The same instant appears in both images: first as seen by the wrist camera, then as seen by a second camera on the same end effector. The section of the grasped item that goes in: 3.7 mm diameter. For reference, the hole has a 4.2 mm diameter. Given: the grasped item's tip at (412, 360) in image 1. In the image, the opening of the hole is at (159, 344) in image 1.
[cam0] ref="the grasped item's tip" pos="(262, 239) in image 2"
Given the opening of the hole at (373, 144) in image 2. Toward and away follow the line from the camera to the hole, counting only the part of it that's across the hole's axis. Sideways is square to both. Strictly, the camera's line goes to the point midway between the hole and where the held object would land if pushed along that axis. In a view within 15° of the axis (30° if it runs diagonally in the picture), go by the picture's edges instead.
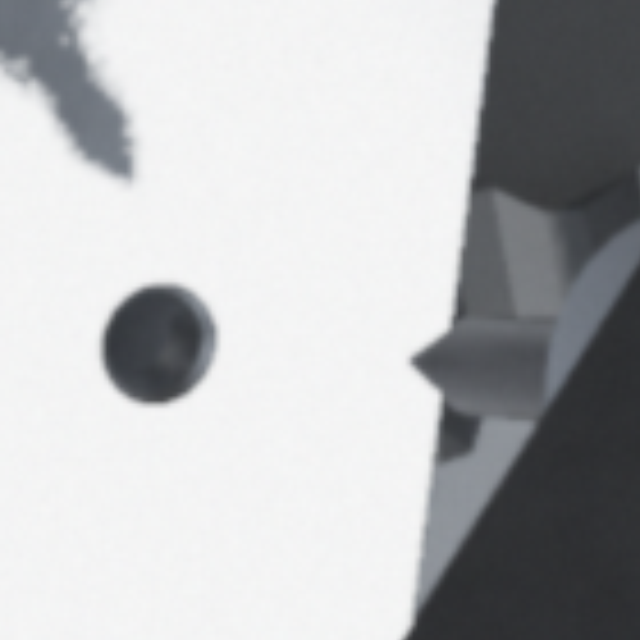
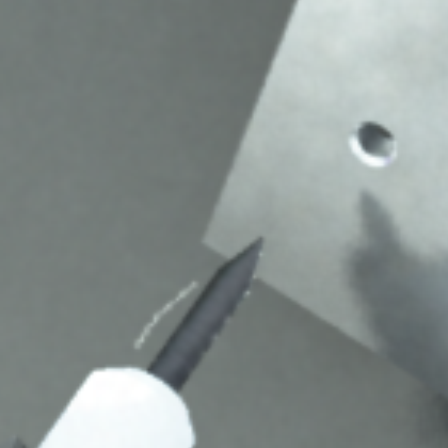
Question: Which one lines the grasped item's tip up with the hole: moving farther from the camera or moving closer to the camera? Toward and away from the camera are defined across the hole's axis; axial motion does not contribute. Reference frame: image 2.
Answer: closer
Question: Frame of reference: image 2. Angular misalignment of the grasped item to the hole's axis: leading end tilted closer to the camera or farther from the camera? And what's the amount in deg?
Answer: closer, 10°
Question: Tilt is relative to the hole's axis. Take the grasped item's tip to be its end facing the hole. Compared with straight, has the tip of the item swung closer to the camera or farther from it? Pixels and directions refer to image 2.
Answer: closer
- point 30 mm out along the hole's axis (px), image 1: (501, 529)
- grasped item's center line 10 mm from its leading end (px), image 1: (535, 369)
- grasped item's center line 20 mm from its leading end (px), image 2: (153, 394)
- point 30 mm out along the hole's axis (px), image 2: (222, 340)
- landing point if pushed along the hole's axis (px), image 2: (335, 145)
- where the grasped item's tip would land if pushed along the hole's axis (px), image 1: (246, 279)
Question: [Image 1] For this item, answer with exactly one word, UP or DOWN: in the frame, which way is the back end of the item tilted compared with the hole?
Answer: UP
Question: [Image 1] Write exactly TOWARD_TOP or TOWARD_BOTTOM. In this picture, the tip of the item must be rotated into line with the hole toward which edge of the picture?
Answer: TOWARD_TOP
